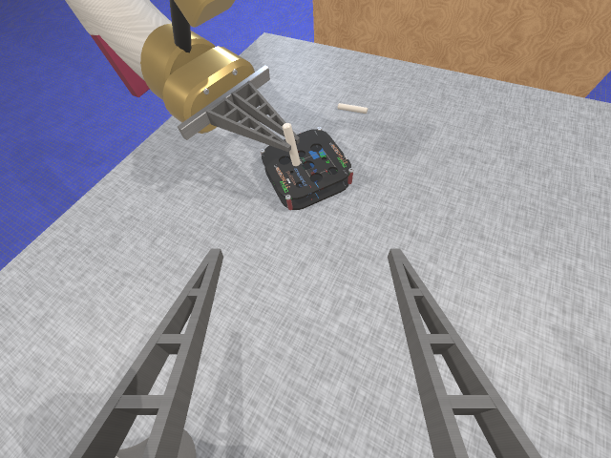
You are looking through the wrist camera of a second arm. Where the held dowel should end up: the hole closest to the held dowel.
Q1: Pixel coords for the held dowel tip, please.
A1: (296, 164)
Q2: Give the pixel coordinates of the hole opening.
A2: (299, 184)
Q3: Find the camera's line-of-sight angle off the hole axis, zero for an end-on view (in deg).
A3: 39°
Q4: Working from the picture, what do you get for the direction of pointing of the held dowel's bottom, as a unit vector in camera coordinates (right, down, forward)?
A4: [0.18, 0.61, 0.77]
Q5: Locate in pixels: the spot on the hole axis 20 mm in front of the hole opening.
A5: (297, 171)
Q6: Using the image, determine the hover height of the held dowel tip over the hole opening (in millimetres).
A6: 30.5 mm
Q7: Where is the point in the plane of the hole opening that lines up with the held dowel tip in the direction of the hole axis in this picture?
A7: (299, 184)
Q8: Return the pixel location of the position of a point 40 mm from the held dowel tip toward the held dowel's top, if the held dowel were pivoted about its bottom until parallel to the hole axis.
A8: (291, 129)
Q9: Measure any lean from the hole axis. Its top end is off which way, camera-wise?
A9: Away from the camera.
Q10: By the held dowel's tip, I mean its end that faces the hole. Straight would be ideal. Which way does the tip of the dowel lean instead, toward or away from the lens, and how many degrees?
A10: Toward the lens, 10°
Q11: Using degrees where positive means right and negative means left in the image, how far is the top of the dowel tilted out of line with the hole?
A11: -5°
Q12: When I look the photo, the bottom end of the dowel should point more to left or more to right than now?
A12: left
